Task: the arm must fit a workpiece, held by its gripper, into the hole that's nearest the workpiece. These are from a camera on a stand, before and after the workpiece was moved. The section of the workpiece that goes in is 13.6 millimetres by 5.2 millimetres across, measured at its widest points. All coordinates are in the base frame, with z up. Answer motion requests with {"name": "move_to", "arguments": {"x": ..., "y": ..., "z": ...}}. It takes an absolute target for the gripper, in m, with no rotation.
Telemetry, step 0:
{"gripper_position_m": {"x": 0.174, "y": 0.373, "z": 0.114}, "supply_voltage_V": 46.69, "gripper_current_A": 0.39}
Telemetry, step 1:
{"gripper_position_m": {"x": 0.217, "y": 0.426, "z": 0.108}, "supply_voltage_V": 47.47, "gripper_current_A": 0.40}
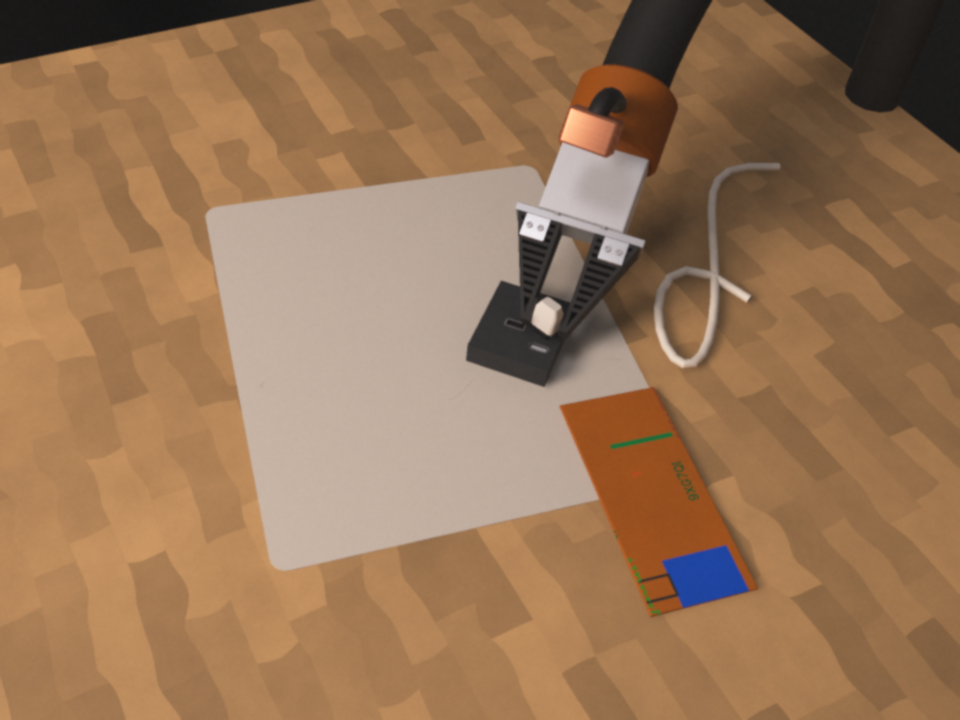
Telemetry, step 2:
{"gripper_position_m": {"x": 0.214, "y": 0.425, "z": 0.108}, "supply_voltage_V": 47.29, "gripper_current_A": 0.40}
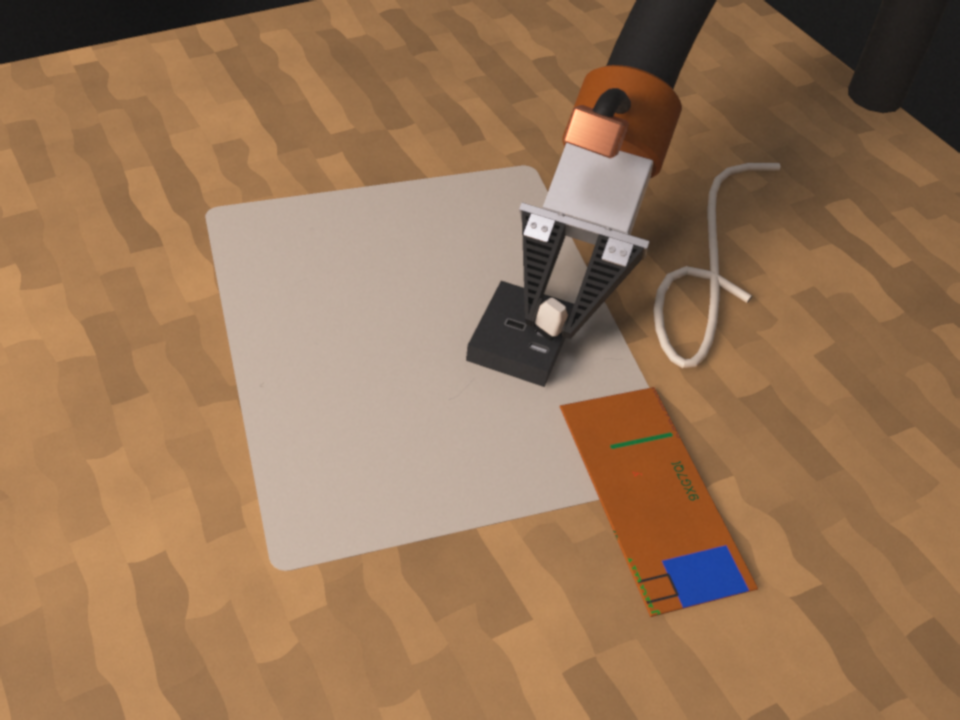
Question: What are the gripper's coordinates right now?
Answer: {"x": 0.214, "y": 0.425, "z": 0.108}
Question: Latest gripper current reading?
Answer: 0.40 A
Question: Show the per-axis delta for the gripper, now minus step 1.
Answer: {"x": -0.003, "y": -0.001, "z": 0.000}
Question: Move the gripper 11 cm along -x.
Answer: {"name": "move_to", "arguments": {"x": 0.104, "y": 0.425, "z": 0.108}}
